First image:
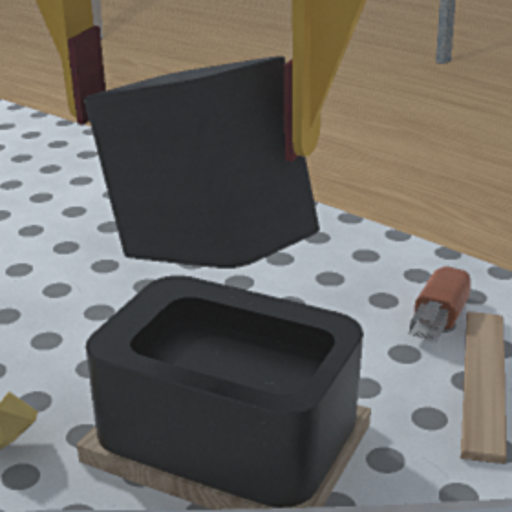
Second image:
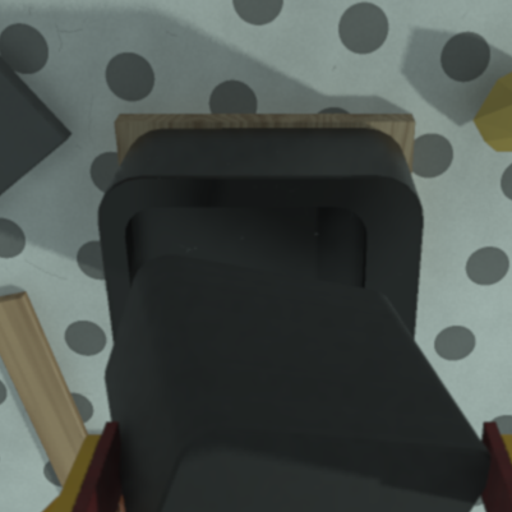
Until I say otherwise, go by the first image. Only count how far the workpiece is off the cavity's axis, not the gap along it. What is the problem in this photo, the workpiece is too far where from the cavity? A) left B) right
A
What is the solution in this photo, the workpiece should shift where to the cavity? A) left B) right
B
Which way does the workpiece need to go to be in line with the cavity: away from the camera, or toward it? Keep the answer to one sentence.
It needs to go away from the camera.
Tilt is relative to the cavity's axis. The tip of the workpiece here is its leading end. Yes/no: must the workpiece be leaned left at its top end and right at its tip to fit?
no
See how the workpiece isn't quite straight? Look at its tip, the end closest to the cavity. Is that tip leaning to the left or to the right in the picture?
Right
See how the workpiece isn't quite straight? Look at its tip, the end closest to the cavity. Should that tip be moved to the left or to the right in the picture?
Left
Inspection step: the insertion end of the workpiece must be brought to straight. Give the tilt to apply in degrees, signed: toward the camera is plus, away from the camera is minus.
-13°
